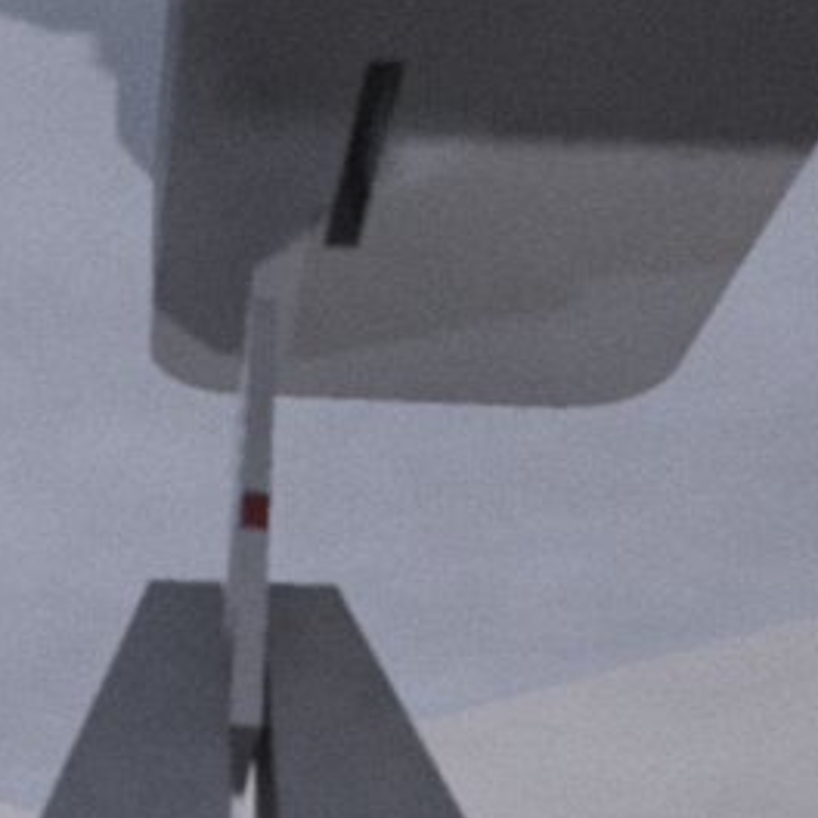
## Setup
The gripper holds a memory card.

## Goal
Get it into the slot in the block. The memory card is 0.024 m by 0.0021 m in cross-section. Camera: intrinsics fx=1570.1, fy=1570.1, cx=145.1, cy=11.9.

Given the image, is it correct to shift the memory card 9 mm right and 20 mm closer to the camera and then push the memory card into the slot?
Not yet. Tilt the memory card's back end 4° right, pivoting on its leading end. Then make that move, and push it straight in.
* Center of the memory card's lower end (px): (254, 370)
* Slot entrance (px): (362, 162)
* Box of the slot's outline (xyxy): [324, 61, 406, 249]
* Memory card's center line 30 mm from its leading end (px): (235, 748)
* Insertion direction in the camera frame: [0.02, -0.76, 0.65]
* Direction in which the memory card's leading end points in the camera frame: [0.09, -0.75, 0.65]
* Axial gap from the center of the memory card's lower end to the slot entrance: 7 mm
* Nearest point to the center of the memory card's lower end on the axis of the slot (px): (368, 237)
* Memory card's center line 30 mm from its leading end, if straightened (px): (263, 750)
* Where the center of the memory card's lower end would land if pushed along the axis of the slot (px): (252, 301)
